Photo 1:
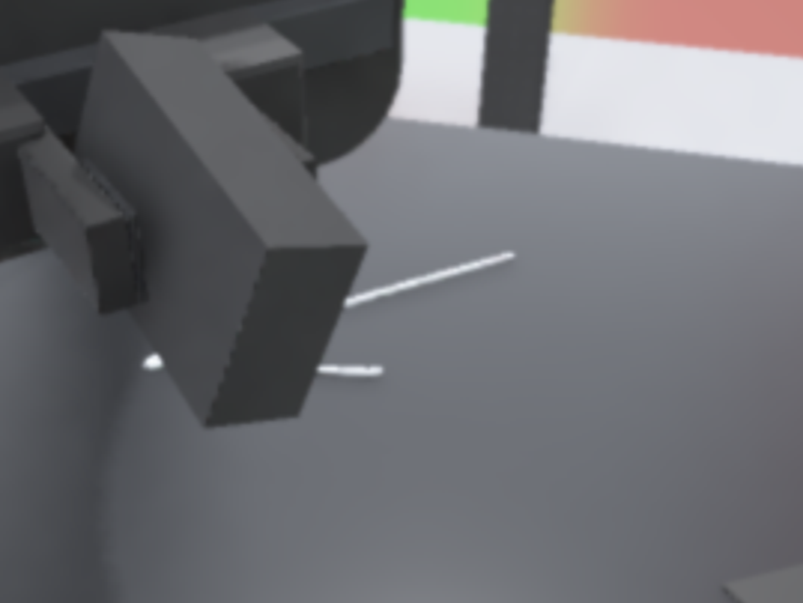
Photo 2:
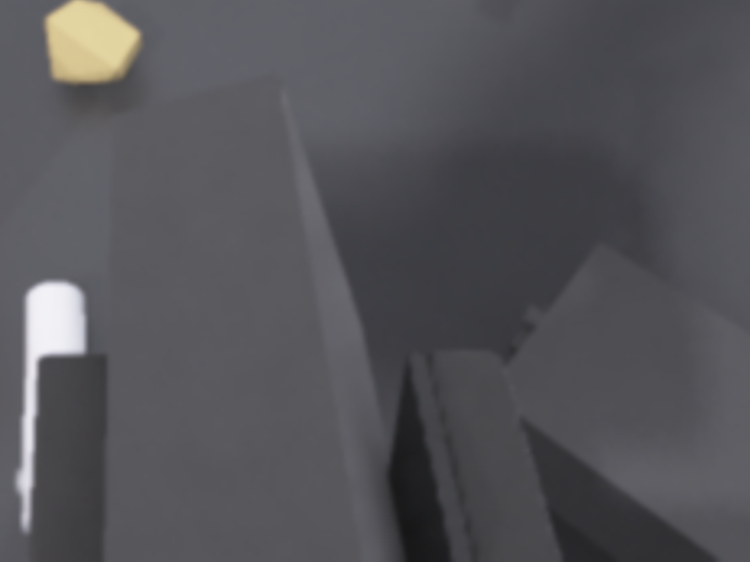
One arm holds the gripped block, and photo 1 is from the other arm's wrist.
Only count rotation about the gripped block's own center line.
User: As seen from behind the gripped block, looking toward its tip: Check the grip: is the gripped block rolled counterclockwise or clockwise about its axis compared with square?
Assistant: Counterclockwise

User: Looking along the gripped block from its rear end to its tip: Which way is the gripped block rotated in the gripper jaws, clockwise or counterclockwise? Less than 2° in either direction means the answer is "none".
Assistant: Counterclockwise

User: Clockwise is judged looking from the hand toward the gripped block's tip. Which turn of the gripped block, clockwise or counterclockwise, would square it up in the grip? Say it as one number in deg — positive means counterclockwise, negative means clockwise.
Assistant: -18
